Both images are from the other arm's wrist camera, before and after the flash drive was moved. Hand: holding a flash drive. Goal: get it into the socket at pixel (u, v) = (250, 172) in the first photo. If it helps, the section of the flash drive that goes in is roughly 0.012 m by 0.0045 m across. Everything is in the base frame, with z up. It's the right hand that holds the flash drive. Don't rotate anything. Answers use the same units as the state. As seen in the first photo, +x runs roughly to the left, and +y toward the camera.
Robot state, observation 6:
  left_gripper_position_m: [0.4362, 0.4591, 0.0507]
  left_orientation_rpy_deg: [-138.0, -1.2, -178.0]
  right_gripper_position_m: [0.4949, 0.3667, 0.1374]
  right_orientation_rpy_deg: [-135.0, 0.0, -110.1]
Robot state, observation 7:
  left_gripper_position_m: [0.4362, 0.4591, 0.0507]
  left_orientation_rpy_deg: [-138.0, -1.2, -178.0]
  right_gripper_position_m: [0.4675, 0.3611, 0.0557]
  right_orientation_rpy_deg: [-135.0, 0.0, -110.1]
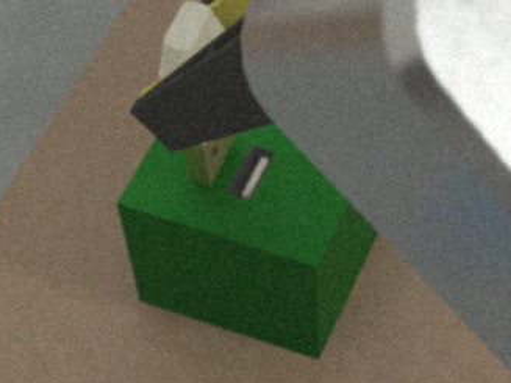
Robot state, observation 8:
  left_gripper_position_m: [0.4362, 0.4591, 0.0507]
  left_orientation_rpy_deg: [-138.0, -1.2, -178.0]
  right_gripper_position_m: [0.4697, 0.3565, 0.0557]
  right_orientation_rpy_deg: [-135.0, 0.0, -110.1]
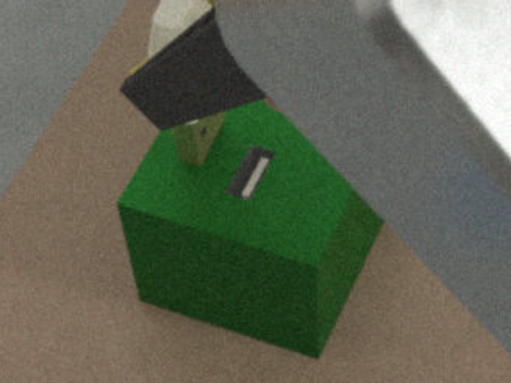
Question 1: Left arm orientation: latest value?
[-138.0, -1.2, -178.0]

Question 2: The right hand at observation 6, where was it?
[0.4949, 0.3667, 0.1374]

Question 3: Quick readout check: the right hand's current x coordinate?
0.4697
